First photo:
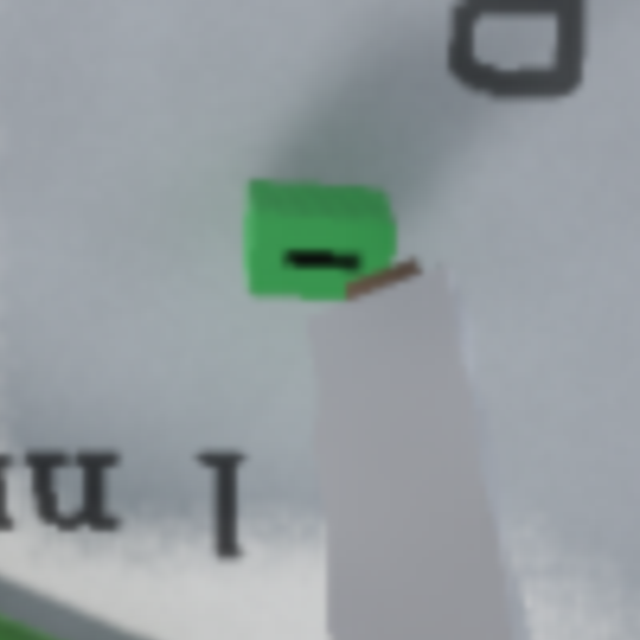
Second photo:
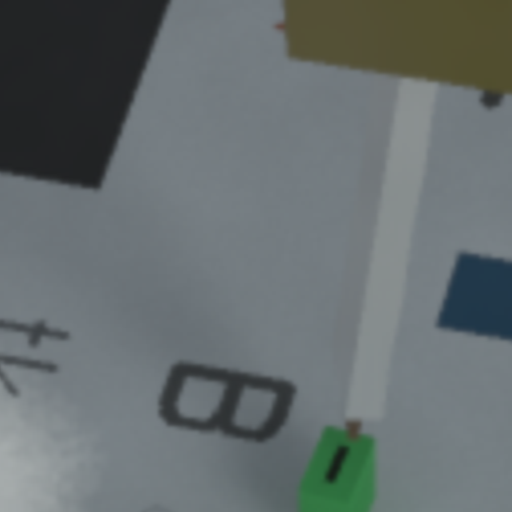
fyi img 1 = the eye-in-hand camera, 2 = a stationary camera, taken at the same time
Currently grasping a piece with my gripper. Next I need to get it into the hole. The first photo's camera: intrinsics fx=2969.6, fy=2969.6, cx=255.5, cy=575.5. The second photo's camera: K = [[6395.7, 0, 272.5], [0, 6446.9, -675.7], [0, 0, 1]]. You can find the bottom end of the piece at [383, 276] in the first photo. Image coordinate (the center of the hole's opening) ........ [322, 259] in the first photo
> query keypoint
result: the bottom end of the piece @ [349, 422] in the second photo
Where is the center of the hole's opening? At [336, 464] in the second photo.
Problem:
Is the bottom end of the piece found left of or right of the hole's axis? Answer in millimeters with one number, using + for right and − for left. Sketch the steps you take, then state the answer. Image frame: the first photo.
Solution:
Tip at [383, 276], hole at [322, 259]
Gap along the axis ≈ 2.0 mm
Pushed straight in, it lands at [380, 266]
Its miss has a component of 53.3 px right
Scale that way ≈ 17.43 px/mm
Offset = 53.3 / 17.43 = 3.1 mm
Answer: 3.1

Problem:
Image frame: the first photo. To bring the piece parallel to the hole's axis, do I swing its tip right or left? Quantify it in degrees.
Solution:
left, 4°

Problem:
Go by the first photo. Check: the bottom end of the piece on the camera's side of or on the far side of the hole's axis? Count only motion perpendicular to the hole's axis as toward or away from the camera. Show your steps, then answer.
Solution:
The first photo: tip at [383, 276], hole at [322, 259]
The second photo: tip at [349, 422], hole at [336, 464]
Let g be the gap along the axis, d the offset away from the first photo's camera, and s the offset to the right in the first photo
s ≈ 3.1 mm
In the first photo it looks 1.8 mm out along the axis: 0.28 g + 0.96 d - 0.03 s = 1.8
In the second photo it looks 3.7 mm out along the axis: 0.67 g + 0.03 d + 0.74 s = 3.7
Solving: g = 2.0 mm, d = 1.4 mm
Answer: far side

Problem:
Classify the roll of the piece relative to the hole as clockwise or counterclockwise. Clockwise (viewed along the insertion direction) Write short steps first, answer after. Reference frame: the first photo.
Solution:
Across its tip, its midline runs from [347, 289] to [419, 263]
Matched to the hole, that would run from [345, 273] to [421, 279]
So it's rolled about 27° counterclockwise
Answer: counterclockwise

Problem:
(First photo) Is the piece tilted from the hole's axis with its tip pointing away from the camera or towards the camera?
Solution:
towards
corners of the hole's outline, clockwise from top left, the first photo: [284, 247], [363, 253], [361, 271], [282, 266]
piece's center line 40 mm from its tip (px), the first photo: [428, 626]
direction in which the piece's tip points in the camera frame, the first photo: [-0.01, -0.48, 0.88]
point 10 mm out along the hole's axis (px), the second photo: [336, 387]
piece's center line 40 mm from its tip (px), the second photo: [398, 128]
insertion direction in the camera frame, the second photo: [0.01, 0.79, 0.61]
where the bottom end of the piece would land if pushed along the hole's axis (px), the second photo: [349, 437]
